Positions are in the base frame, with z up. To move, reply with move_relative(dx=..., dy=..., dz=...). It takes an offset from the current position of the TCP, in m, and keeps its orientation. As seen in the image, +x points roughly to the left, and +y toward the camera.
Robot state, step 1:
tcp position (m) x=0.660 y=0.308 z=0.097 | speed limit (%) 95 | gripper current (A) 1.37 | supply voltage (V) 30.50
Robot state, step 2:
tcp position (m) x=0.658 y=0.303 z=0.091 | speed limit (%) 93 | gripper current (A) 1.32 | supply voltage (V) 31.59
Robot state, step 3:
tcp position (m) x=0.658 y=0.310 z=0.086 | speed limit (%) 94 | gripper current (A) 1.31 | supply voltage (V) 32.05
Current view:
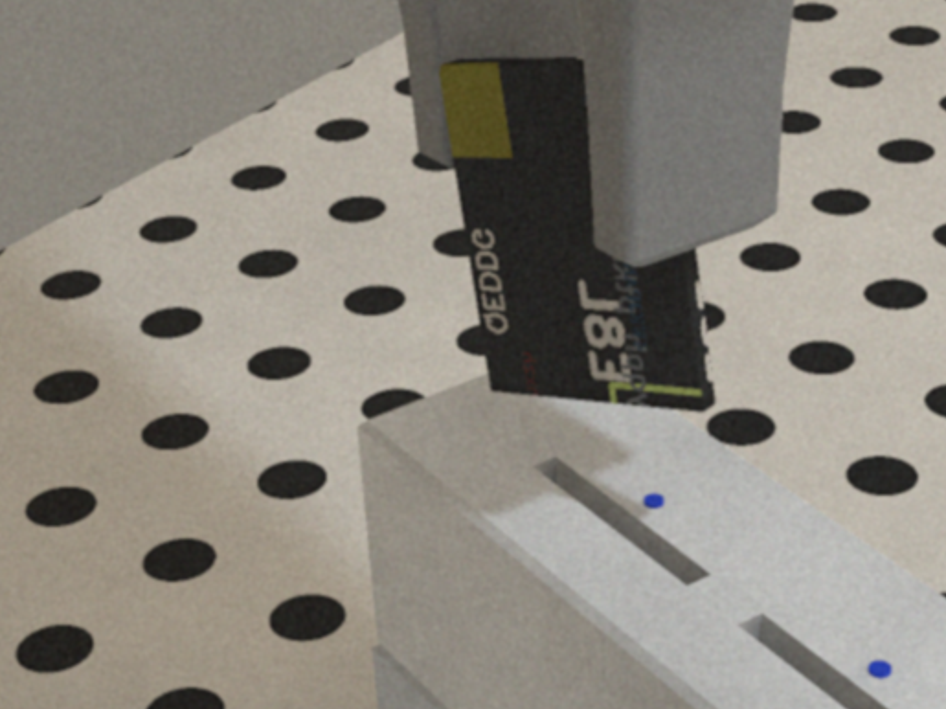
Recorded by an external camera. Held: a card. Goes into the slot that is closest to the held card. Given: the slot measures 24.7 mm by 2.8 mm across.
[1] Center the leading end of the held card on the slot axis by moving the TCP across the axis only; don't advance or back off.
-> move_relative(dx=-0.001, dy=0.002, dz=0.000)
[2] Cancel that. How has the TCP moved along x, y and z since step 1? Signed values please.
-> x=-0.002 y=0.002 z=-0.011
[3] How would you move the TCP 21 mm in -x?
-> move_relative(dx=-0.021, dy=0.000, dz=0.000)
